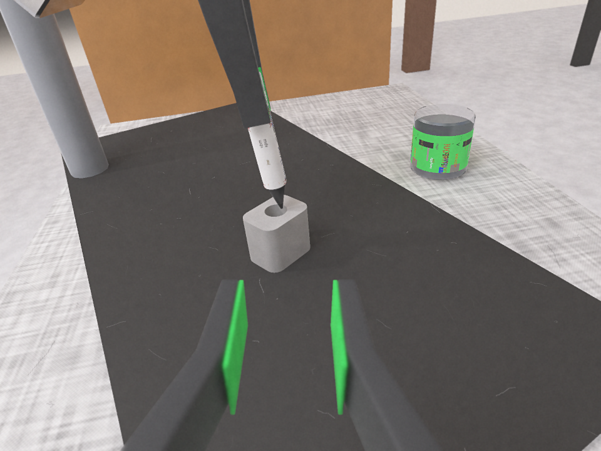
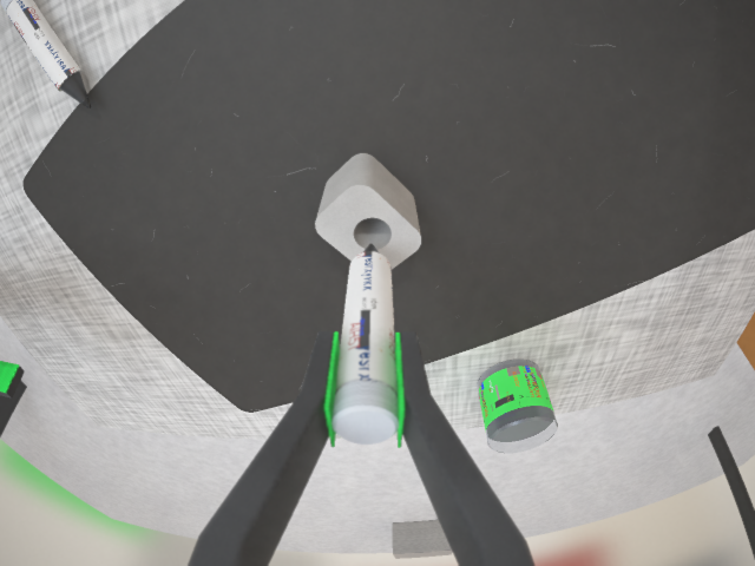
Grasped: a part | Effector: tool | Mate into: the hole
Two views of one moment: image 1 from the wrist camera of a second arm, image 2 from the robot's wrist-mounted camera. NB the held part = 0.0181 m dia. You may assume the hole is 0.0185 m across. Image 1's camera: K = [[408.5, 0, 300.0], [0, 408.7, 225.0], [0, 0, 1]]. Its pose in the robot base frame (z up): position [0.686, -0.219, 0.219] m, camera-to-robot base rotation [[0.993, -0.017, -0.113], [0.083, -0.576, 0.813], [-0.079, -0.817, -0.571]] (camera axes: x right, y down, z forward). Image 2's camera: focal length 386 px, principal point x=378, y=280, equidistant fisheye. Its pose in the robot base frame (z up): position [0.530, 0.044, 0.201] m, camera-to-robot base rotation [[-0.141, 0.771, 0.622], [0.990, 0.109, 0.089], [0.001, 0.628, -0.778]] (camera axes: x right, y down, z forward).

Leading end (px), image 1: x=281, y=208
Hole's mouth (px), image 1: x=275, y=210
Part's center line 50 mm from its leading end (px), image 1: x=267, y=152
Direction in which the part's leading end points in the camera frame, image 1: [0.19, 0.80, 0.57]
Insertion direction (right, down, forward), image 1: [0.08, 0.82, 0.57]
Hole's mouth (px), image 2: x=372, y=234
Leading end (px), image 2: x=371, y=245
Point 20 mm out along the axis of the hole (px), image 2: x=371, y=258
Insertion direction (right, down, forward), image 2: [0.00, -0.63, 0.78]
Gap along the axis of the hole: 1.9 mm
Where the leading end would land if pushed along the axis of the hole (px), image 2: x=371, y=242
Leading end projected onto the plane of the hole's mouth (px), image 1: x=281, y=210

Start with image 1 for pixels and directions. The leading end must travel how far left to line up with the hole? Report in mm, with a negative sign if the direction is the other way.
5.0

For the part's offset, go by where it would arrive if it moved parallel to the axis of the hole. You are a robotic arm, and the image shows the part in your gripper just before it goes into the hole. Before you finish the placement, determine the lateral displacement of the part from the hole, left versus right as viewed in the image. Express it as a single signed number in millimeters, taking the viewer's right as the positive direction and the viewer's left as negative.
+5.0 mm

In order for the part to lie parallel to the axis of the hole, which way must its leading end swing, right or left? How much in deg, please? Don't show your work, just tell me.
Left, 6°

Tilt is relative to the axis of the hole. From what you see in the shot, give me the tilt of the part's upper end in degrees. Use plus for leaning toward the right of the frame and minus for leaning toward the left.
-6°

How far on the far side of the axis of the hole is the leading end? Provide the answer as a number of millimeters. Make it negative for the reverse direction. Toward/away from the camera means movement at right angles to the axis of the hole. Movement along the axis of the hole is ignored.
-0.9
